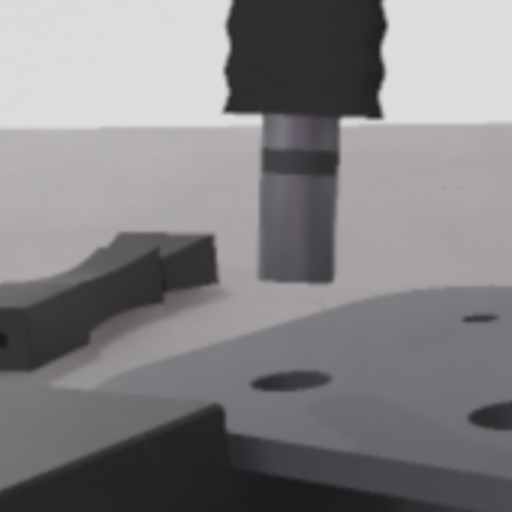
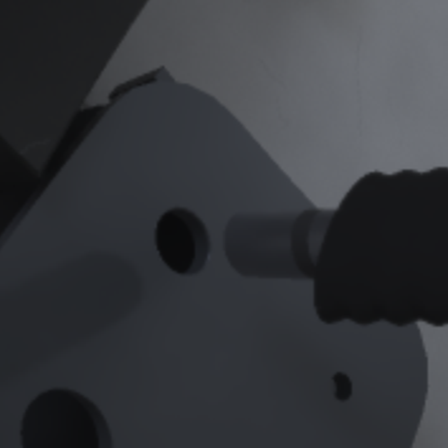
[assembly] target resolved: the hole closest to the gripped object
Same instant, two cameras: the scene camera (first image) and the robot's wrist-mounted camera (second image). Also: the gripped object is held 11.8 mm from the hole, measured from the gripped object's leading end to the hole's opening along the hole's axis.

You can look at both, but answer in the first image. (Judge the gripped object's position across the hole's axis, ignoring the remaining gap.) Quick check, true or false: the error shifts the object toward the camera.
False
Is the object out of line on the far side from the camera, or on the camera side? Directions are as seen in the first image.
On the far side from the camera, 3 mm.
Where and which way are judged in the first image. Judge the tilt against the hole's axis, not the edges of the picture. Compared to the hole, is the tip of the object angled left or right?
Left.
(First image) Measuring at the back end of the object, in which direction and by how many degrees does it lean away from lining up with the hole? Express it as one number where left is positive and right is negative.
-7°
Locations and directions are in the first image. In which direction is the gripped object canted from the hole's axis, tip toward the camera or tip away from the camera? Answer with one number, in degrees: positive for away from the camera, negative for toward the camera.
-9
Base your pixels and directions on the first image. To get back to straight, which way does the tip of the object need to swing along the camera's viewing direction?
Away from the camera
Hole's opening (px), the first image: [291, 380]
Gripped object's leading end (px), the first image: [295, 281]
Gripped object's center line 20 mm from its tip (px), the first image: [301, 118]
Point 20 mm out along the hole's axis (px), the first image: [277, 221]
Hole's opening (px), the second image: [183, 241]
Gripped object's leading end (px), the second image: [245, 243]
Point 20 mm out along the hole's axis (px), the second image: [261, 226]
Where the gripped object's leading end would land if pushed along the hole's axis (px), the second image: [200, 251]
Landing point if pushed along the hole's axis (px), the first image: [303, 374]
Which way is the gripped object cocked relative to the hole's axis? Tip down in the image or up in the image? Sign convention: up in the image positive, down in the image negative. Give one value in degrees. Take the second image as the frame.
8
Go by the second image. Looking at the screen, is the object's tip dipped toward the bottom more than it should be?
No
